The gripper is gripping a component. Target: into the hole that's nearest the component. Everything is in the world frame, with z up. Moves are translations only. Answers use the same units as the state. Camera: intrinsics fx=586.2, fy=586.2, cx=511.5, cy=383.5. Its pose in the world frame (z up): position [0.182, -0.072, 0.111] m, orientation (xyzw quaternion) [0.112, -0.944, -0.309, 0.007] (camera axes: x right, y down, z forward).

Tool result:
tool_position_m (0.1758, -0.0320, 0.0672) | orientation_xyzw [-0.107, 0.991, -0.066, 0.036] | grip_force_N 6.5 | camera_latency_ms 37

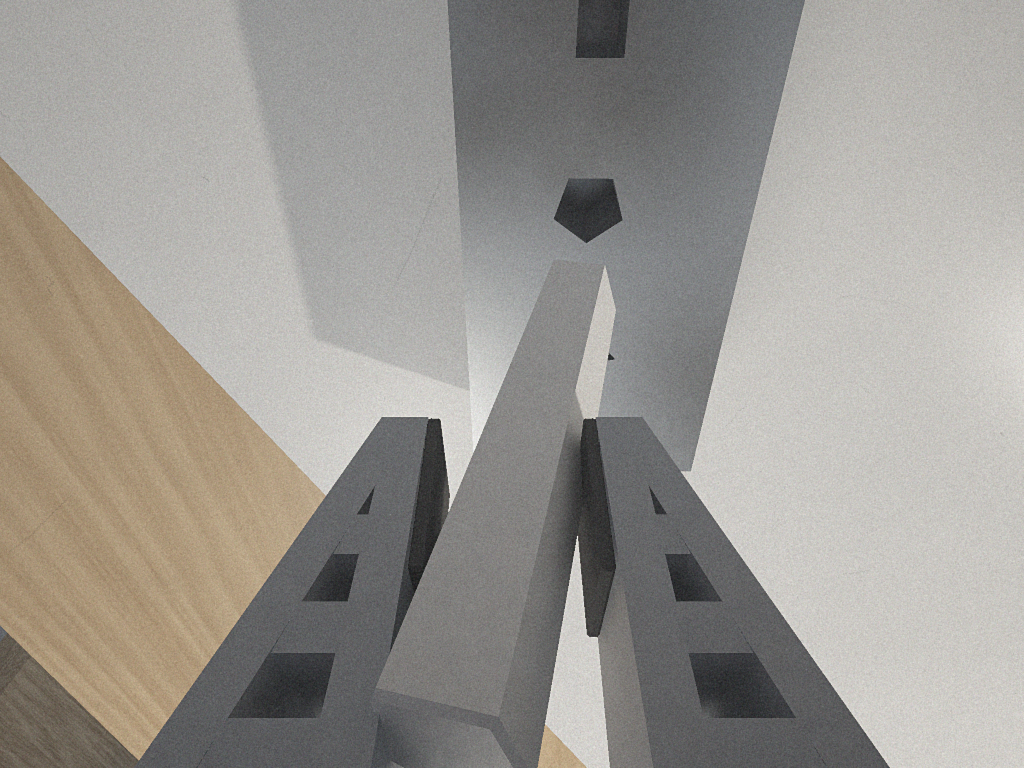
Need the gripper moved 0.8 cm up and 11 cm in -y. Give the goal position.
(0.1758, -0.1420, 0.0752)
